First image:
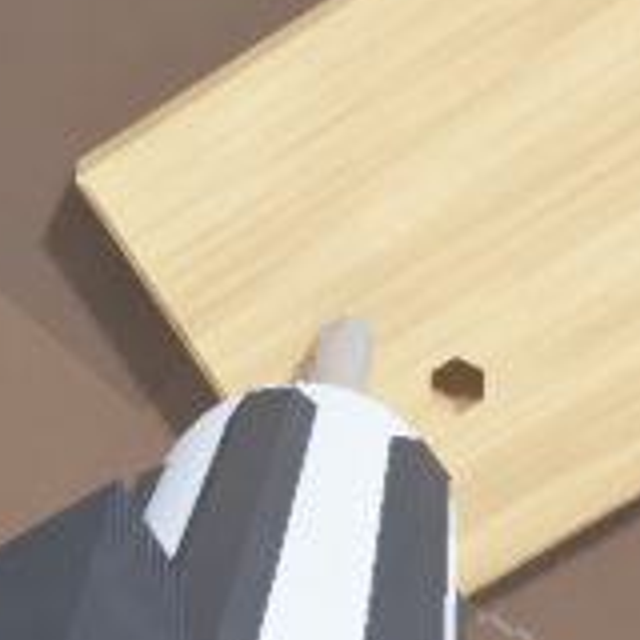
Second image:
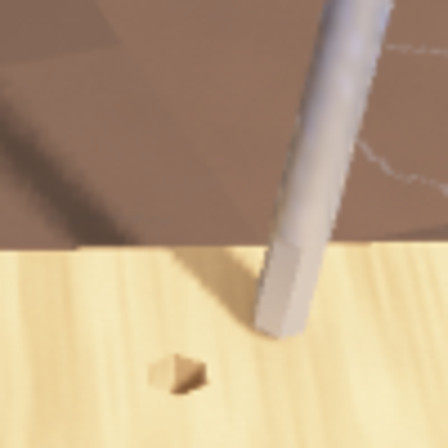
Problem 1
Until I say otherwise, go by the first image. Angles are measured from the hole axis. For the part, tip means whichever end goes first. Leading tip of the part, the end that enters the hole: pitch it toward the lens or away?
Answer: Toward the lens
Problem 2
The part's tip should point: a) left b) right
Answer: a
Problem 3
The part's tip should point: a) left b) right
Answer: a
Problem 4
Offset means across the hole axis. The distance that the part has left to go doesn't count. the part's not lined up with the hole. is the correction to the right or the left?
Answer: to the right
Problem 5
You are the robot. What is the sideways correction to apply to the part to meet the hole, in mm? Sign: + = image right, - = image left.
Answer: +9.0 mm
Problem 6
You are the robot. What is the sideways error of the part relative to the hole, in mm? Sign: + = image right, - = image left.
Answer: -9.0 mm
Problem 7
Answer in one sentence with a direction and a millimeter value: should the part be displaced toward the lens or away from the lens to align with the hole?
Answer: It should be displaced 6.1 mm away from the lens.
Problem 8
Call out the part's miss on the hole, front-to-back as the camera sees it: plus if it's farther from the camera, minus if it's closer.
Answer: -6.1 mm
